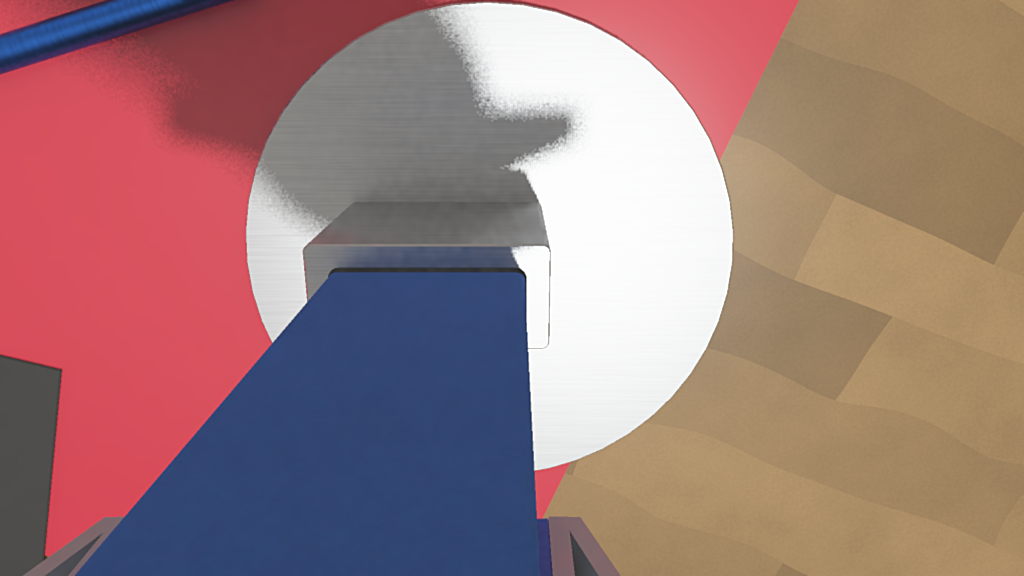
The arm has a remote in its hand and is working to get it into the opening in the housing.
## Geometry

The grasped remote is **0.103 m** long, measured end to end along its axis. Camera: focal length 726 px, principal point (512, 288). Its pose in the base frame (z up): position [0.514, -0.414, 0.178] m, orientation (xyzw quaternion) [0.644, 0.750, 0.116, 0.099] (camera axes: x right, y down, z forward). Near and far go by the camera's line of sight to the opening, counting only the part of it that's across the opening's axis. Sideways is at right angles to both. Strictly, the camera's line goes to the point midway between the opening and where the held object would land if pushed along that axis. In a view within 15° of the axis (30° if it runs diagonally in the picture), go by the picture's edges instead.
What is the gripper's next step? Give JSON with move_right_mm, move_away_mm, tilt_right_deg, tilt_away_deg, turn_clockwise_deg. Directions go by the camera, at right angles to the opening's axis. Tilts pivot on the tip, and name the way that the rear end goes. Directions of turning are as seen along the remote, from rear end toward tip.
{"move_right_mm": 0.0, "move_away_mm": 0.0, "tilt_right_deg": 0, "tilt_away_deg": 0, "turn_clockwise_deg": 0}
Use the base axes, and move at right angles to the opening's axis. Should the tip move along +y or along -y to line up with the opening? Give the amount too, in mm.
0 mm
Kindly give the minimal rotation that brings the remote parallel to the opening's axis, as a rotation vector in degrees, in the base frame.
[0, 0, 0]
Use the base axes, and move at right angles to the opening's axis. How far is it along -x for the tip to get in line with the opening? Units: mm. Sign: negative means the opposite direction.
0
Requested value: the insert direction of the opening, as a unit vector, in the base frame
[0.00, 0.00, -1.00]
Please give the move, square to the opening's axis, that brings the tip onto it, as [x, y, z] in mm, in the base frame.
[0.0, 0.0, 0.0]
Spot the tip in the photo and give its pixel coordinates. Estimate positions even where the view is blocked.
(427, 299)
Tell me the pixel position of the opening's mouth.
(428, 298)
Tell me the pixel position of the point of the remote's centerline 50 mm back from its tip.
(390, 405)
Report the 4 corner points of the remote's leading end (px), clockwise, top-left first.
(334, 276), (519, 276), (519, 322), (338, 322)
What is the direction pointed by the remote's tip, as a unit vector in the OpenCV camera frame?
[0.00, -0.30, 0.95]
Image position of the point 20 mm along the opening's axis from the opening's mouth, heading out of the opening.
(416, 331)
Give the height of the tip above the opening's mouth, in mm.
1 mm
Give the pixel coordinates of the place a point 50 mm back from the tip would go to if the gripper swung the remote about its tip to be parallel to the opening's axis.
(390, 405)
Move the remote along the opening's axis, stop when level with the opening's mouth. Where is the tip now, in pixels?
(428, 298)
